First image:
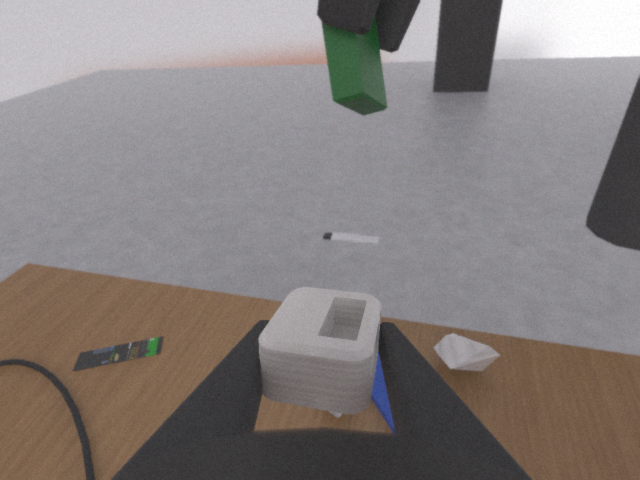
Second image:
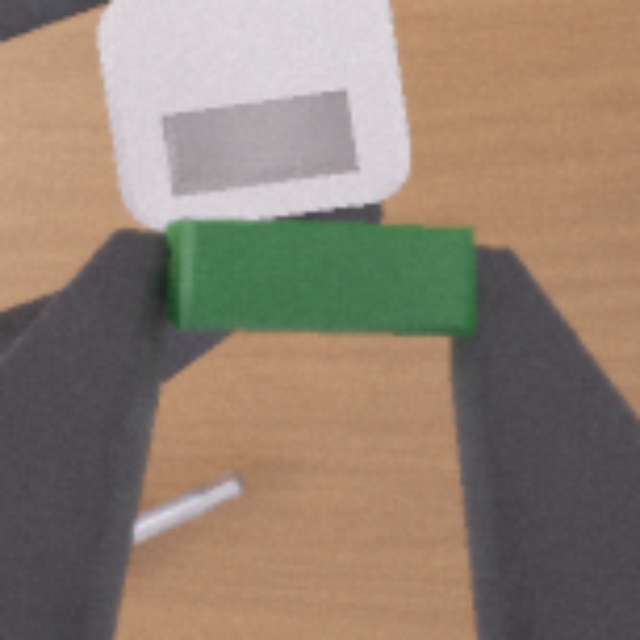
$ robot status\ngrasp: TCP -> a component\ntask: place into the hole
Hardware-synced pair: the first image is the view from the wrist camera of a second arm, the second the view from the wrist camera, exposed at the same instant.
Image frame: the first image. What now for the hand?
Tilt the component's tail end 10.2 degrees right and 12.2 degrees towards the camera, pivoting on its leading end. Twist it 10.8 degrees counterclockwise, as seen from its tail end. Move the component 2.6 mm left and 3.5 mm towards the camera. Then push it straight in.
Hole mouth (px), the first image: (344, 316)
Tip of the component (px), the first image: (362, 107)
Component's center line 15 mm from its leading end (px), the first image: (353, 39)
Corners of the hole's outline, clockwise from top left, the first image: (334, 296), (367, 300), (356, 340), (317, 335)
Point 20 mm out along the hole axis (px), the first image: (346, 244)
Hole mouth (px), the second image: (259, 143)
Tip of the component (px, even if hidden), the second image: (278, 272)
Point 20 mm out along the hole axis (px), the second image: (249, 177)
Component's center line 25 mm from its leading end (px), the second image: (322, 276)
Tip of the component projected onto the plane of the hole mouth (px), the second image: (296, 157)
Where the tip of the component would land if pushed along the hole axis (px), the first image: (354, 310)
